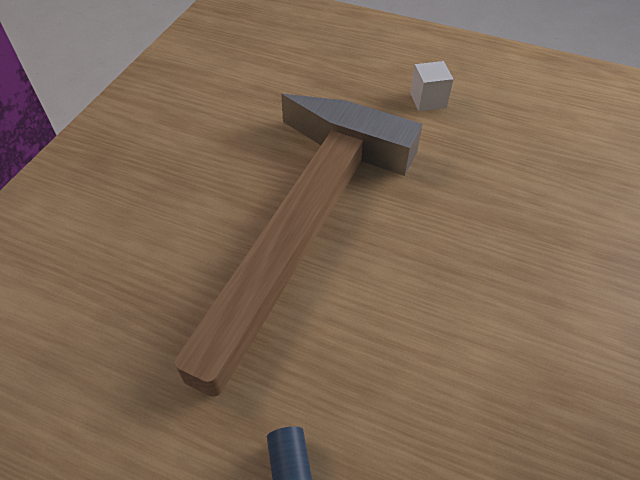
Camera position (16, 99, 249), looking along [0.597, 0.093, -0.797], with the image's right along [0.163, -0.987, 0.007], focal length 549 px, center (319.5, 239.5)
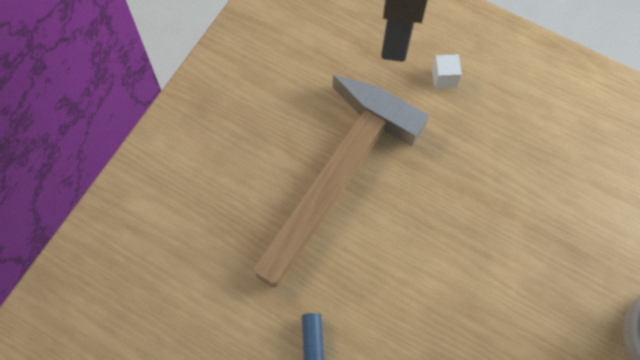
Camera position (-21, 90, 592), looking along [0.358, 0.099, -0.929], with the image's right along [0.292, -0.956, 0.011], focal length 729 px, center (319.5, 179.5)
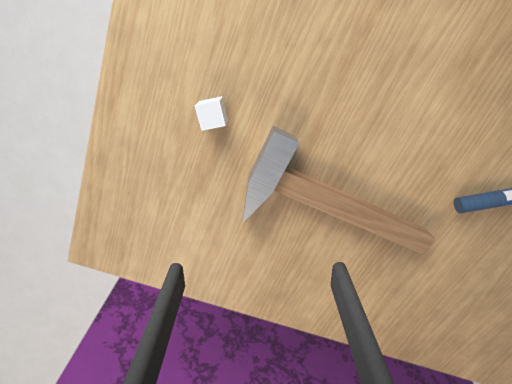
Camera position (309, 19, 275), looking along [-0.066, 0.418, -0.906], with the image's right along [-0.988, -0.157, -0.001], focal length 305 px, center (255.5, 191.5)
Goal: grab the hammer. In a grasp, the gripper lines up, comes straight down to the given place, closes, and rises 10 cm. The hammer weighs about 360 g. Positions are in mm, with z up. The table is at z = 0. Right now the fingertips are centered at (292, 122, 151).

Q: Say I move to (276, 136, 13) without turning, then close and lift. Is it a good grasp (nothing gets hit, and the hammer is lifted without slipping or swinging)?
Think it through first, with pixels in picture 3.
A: Open fingertips: (231, 190) and (310, 190)
Their height above the table: 13 mm
Way in: a finger hits the hammer at (312, 197).
Answer: No.

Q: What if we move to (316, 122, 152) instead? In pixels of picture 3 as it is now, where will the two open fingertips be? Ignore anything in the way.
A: (136, 270) and (285, 269)

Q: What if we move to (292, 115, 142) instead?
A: (189, 253) and (330, 252)

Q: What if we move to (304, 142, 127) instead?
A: (172, 271) and (295, 271)

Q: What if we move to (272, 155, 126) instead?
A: (222, 292) and (339, 292)

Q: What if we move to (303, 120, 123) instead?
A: (175, 238) and (302, 237)

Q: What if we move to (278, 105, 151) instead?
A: (215, 251) and (367, 250)

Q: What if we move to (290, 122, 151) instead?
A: (188, 274) and (334, 274)

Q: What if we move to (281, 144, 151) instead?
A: (203, 309) and (339, 308)
